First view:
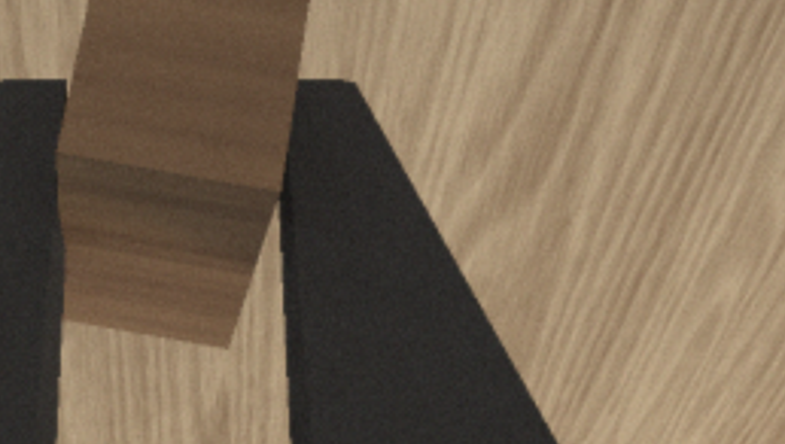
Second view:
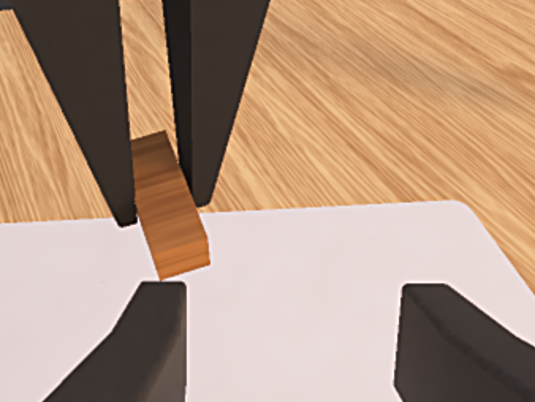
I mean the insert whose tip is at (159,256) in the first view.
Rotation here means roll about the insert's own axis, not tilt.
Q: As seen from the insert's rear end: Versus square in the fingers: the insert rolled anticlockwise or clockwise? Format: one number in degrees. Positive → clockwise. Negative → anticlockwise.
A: 10
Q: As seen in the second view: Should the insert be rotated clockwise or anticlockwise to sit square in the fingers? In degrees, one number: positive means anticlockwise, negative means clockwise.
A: -10
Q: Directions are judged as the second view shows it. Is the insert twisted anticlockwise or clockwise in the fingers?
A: anticlockwise
